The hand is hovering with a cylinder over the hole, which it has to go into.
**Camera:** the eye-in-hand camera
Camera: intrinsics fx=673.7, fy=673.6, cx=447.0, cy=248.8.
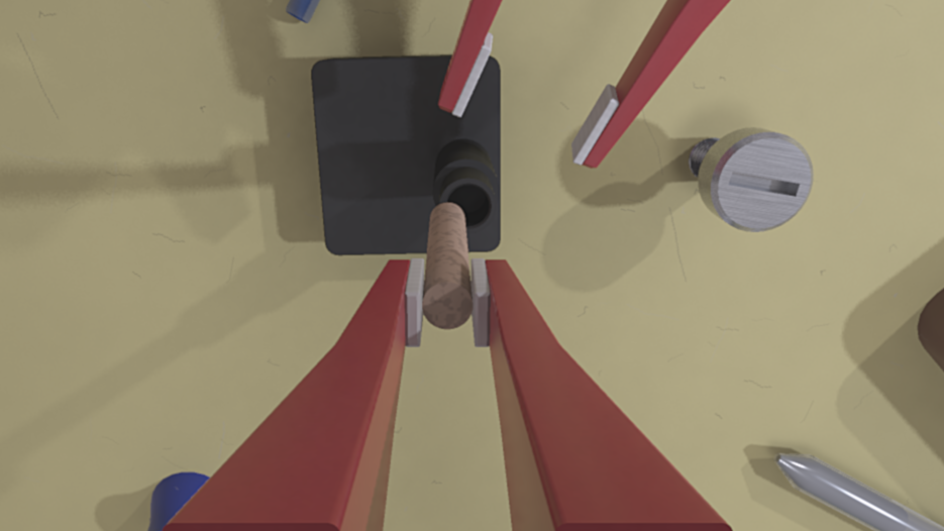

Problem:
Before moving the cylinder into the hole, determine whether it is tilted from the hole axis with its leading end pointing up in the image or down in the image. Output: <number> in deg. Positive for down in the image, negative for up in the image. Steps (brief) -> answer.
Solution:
Leading end at [447, 219]
50 mm back along its center line: [447, 290]
If it were straight, that would be at [447, 290]
The difference has a component of 0.0 px down in the image
At about 5.14 px/mm, that's 0.0 / 5.14 = 0.0 mm
Its tail end leans asin(0.0 / 50) = 0° that way
=> 0
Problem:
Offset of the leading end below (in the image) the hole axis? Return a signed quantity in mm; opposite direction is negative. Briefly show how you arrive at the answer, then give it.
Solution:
Leading end at [447, 219], hole at [468, 206]
Gap along the axis ≈ 0.1 mm
Pushed straight in, it lands at [447, 219]
Its miss has a component of 12.9 px down in the image
Scale that way ≈ 3.85 px/mm
Offset = 12.9 / 3.85 = 3.4 mm
=> +3.4
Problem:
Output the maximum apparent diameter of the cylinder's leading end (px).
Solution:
35
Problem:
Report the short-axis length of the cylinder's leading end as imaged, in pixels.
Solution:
33
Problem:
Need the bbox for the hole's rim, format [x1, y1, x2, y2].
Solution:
[446, 185, 489, 226]
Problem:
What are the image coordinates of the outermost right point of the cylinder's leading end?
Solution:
[464, 219]
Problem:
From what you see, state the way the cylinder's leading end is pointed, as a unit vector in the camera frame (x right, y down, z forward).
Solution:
[0.00, -0.30, 0.95]
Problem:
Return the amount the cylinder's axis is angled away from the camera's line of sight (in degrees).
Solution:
15
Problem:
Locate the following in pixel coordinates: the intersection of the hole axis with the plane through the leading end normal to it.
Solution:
[468, 206]
